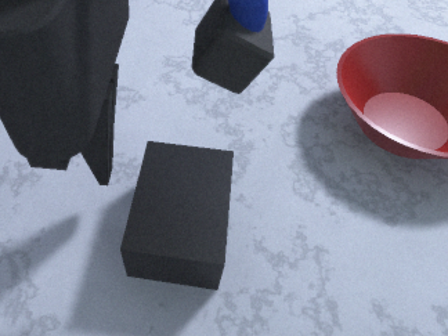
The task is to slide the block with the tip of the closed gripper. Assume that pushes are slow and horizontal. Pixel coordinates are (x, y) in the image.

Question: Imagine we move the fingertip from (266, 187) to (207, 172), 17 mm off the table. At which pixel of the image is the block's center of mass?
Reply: (181, 212)

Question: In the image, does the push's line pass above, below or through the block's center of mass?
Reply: Above it

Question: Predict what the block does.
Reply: It slides, and turns counterclockwise by about 20° (seen from above).
